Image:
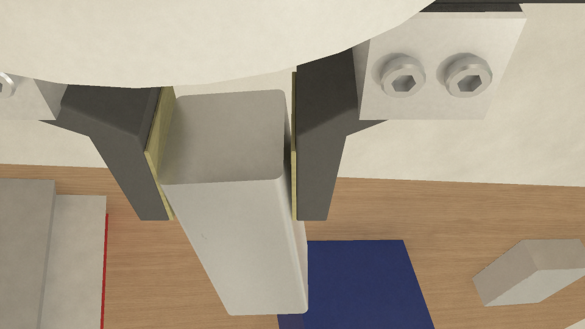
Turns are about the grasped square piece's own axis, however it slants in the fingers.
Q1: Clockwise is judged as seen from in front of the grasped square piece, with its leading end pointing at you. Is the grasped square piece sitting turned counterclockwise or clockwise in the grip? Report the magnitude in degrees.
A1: 0 degrees
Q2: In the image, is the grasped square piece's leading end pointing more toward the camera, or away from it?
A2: away
